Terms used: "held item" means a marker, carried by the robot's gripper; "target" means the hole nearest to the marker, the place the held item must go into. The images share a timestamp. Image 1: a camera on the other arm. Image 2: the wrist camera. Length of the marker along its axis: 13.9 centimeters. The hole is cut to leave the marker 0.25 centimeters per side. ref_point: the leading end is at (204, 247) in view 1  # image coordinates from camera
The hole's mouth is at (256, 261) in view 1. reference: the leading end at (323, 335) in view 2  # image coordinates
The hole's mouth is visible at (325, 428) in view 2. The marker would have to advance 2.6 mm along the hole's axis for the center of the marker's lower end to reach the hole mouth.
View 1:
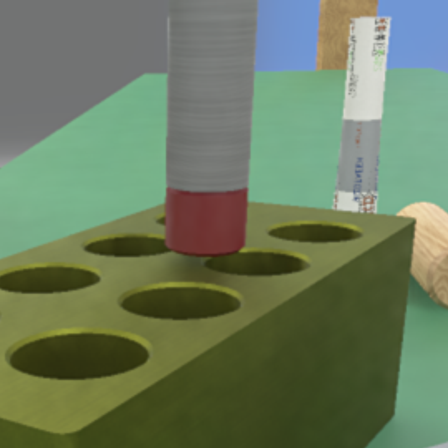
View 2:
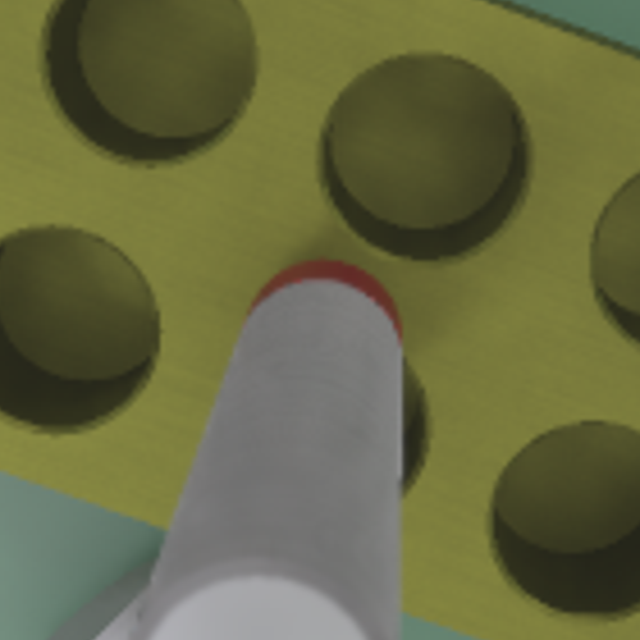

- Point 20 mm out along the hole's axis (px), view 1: (260, 167)
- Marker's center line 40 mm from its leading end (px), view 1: (211, 52)
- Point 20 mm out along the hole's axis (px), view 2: (319, 472)
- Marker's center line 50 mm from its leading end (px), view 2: (302, 451)
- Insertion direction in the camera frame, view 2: [-0.02, -0.17, 0.98]
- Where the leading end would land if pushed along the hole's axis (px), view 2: (324, 330)
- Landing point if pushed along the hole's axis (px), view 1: (204, 259)
